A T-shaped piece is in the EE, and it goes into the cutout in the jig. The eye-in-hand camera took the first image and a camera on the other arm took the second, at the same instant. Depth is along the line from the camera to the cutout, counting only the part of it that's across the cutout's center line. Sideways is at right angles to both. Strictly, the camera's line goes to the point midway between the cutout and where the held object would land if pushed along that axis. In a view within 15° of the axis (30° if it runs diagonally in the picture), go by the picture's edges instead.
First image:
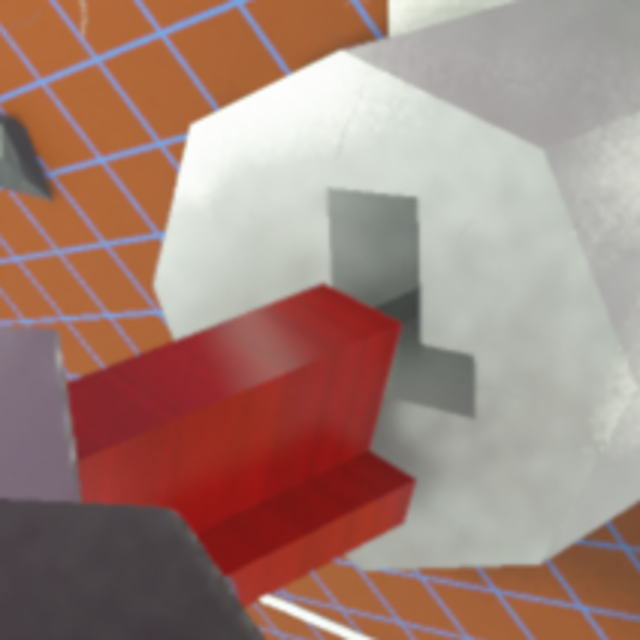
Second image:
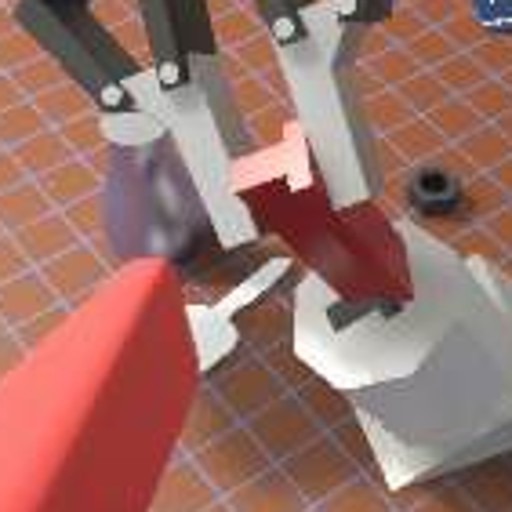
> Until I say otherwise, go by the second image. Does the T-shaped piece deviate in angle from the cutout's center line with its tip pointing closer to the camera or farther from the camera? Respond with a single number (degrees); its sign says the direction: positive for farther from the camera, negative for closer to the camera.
2

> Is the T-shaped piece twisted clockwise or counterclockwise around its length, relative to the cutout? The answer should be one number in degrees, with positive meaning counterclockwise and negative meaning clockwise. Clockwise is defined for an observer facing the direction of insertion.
-16

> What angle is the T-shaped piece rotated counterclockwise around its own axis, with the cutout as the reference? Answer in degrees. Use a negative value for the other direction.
-16
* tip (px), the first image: [341, 389]
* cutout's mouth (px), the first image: [374, 295]
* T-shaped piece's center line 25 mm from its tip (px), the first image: [137, 480]
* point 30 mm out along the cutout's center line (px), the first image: [136, 399]
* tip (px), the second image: [377, 280]
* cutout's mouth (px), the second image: [360, 302]
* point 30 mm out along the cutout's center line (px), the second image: [309, 249]
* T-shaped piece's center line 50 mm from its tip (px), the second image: [292, 188]
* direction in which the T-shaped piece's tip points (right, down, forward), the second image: [0.31, 0.41, 0.86]
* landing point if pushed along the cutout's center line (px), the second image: [384, 288]
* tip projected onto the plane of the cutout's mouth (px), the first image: [374, 374]
